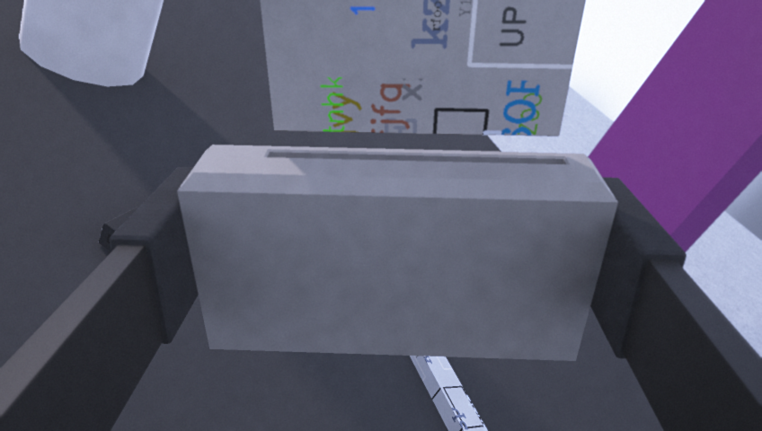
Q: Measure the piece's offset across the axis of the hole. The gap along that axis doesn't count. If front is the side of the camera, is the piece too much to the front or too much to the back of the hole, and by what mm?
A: Too much to the back, 4 mm.
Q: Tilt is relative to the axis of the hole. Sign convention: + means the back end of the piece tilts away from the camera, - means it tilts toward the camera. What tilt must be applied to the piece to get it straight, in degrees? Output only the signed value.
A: +2
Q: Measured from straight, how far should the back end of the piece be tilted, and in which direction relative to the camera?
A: 2°, away from the camera
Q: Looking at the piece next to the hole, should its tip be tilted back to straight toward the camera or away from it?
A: Its tip should be tilted back toward the camera.
